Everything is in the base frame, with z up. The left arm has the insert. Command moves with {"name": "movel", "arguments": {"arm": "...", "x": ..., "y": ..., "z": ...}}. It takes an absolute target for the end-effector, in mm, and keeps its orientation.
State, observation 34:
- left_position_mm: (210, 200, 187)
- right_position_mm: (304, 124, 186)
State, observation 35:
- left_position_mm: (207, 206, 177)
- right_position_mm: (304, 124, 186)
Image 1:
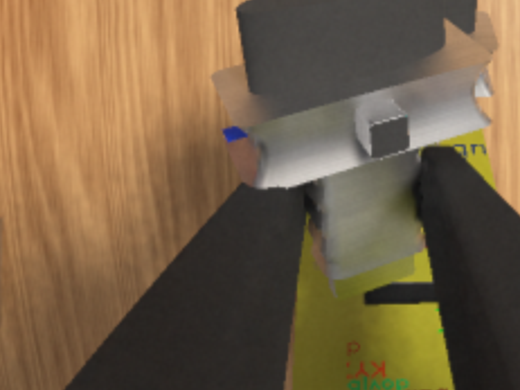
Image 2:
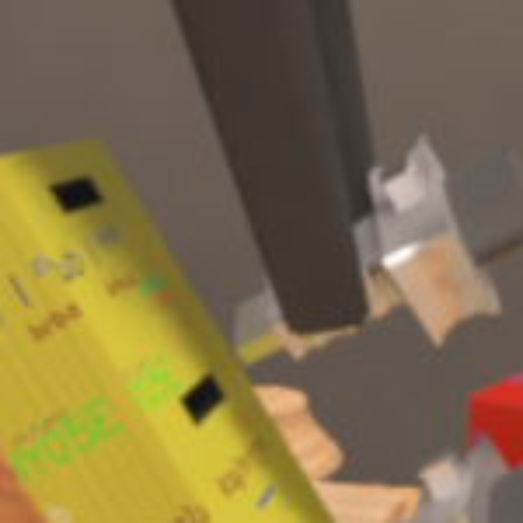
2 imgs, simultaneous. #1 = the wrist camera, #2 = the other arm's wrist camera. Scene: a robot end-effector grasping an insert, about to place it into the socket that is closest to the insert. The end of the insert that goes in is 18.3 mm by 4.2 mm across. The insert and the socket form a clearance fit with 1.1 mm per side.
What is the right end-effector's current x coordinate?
304
